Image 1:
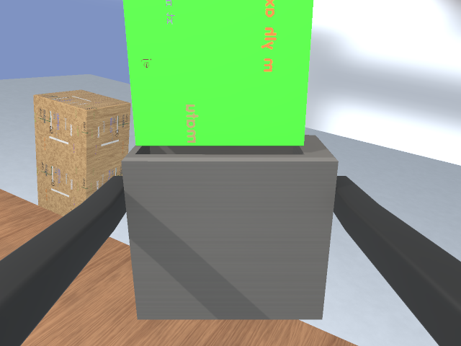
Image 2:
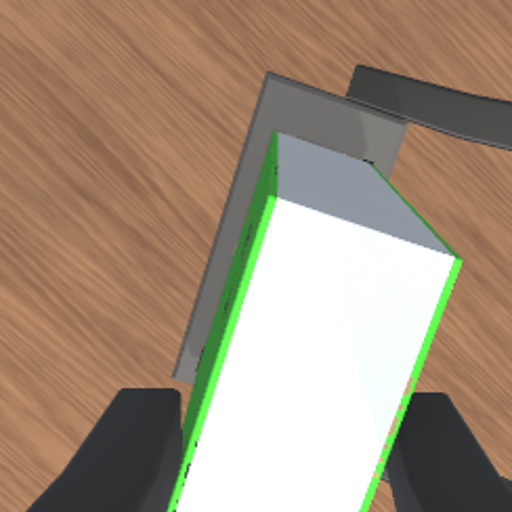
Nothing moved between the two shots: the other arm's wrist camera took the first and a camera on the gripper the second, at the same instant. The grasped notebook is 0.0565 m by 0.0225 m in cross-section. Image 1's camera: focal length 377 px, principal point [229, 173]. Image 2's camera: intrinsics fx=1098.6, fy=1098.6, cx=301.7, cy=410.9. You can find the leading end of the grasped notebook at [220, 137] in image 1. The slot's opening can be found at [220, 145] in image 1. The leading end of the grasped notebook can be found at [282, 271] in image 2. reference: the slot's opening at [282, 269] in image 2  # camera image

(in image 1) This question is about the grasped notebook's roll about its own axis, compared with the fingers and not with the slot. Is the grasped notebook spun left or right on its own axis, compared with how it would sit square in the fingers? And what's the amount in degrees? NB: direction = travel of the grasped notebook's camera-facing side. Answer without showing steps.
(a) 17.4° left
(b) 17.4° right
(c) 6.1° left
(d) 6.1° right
a
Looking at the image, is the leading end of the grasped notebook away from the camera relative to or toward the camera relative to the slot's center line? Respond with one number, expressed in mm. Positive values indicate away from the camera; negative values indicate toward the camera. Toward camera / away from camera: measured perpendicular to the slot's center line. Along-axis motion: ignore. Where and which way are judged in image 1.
0.1
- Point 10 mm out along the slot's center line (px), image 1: [220, 118]
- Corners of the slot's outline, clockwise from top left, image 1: [148, 137], [293, 137], [304, 154], [134, 154]
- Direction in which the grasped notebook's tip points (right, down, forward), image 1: [0.00, 0.94, 0.34]
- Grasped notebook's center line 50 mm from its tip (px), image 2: [283, 322]
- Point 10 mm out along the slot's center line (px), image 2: [282, 278]
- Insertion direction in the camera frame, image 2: [-0.02, -0.30, 0.95]
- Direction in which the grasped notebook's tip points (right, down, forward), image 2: [-0.02, -0.30, 0.95]
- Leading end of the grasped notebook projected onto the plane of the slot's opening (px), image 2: [282, 269]
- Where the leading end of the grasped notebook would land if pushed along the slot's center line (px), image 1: [220, 145]
